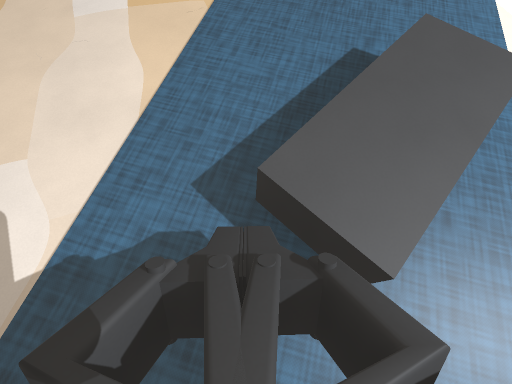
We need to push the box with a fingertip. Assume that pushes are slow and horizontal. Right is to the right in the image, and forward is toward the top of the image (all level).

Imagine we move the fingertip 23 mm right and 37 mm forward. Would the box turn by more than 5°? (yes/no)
yes

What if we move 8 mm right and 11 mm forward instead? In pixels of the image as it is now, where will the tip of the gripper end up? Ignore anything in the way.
[268, 220]

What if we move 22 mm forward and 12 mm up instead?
[244, 177]

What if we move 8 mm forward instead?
[244, 227]

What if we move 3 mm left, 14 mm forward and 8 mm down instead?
[238, 220]

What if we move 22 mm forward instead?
[245, 192]
